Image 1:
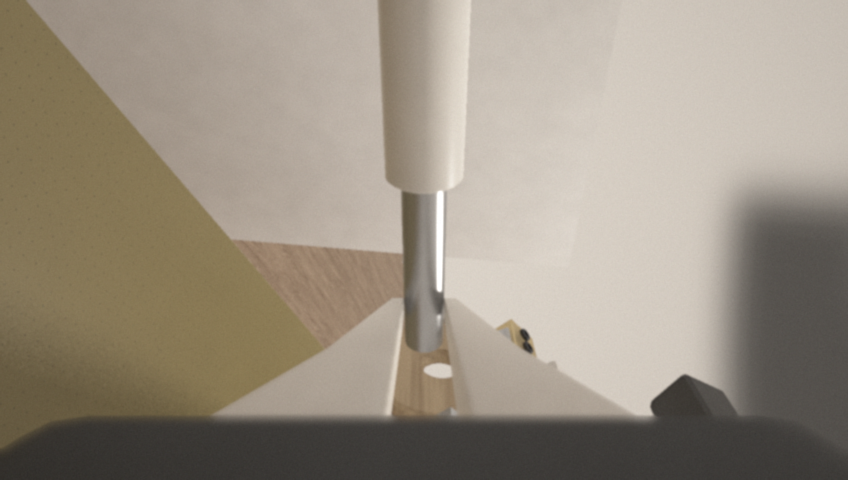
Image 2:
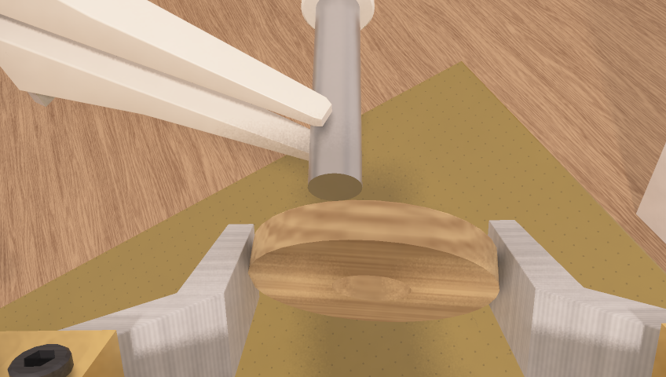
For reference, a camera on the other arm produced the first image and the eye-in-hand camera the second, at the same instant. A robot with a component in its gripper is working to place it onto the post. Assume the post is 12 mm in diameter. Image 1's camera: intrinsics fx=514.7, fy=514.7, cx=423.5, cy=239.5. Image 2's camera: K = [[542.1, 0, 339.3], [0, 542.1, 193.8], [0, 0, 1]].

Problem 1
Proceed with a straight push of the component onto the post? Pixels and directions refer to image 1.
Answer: No. Tilt the component's tail end 4 degrees farther from the camera, pivoting on its leading end. Move the component 0.6 cm left and 0.8 cm closer to the camera. Then guide it straight on.
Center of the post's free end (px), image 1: (423, 338)
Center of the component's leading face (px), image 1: (441, 362)
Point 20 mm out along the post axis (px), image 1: (423, 383)
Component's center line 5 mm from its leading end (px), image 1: (440, 373)
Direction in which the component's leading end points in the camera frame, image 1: [0.03, -0.88, -0.47]
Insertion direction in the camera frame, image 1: [0.00, -0.85, -0.53]
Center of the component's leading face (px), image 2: (373, 254)
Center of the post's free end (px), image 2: (334, 187)
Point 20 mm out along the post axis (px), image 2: (333, 273)
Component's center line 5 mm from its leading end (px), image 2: (371, 279)
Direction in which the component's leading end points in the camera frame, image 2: [0.08, -0.88, 0.46]
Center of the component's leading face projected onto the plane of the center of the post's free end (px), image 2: (371, 173)
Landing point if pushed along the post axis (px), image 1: (442, 322)

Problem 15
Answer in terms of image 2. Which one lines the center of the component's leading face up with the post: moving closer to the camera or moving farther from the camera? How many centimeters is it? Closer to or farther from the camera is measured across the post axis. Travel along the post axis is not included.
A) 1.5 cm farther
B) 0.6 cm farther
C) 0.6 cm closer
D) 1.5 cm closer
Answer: B
